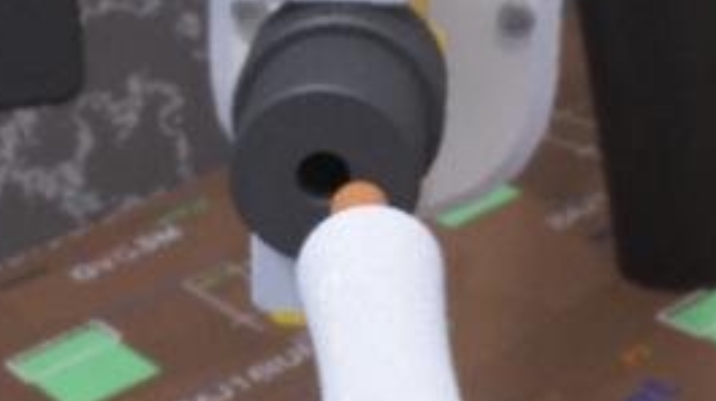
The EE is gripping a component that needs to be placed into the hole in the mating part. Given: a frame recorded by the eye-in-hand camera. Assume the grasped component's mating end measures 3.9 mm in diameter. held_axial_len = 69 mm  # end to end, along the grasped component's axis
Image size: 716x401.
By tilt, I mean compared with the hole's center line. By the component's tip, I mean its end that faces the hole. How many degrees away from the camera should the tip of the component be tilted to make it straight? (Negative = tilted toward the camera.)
-3.1°
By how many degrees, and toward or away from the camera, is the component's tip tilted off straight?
3.1 degrees, away from the camera.
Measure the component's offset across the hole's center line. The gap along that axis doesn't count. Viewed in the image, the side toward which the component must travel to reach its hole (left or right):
Left
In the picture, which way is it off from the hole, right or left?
right
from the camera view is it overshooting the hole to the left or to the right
to the right
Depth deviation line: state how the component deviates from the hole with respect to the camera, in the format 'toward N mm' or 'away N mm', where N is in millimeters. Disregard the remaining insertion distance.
toward 5 mm
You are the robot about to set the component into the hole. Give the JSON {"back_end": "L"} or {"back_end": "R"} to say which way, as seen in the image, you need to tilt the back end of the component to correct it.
{"back_end": "L"}
